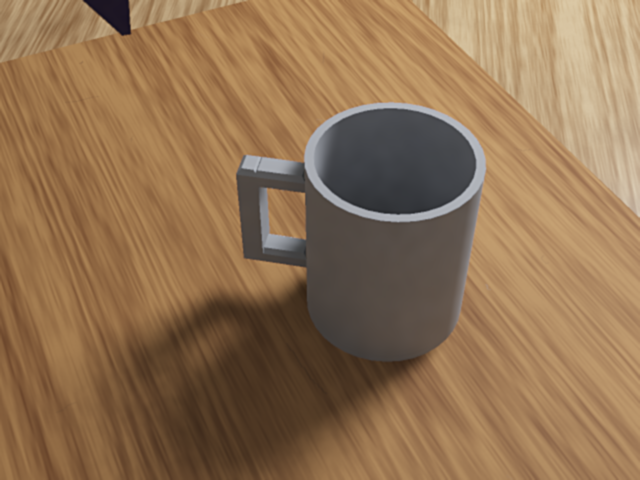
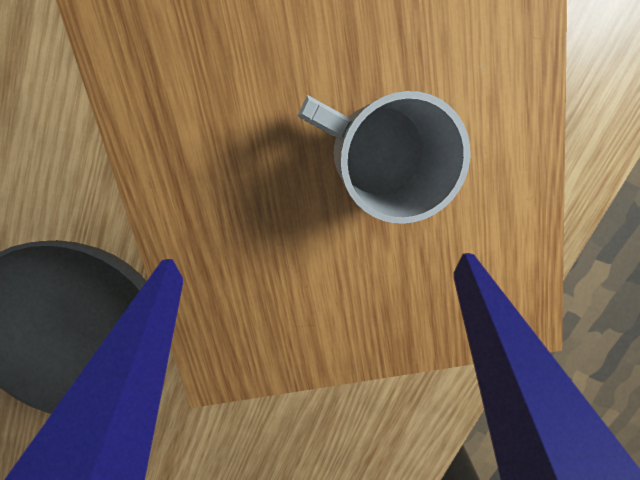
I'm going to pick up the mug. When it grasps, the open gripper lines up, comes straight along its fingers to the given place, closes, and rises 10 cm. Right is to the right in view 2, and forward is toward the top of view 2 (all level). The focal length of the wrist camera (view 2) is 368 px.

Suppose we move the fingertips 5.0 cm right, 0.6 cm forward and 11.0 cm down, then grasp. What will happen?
It's held firmly, and lifts cleanly.
